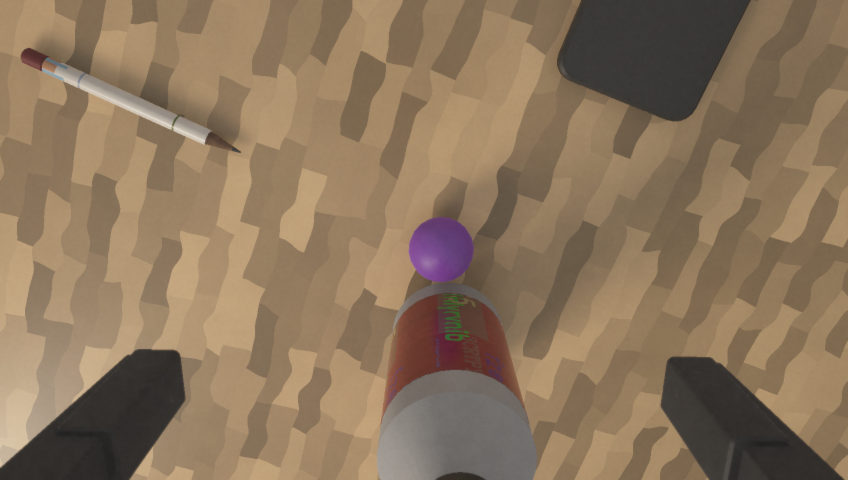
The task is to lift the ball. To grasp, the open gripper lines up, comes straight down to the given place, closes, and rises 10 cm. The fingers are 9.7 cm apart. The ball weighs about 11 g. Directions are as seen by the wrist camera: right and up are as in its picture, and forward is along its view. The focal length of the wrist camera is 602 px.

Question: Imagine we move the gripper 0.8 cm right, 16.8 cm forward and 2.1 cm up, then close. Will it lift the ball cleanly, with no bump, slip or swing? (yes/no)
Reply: no

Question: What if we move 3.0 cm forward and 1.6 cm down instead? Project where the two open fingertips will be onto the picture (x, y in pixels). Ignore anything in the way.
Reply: (231, 414) and (616, 420)

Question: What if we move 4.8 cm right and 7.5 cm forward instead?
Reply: (423, 324) and (719, 328)
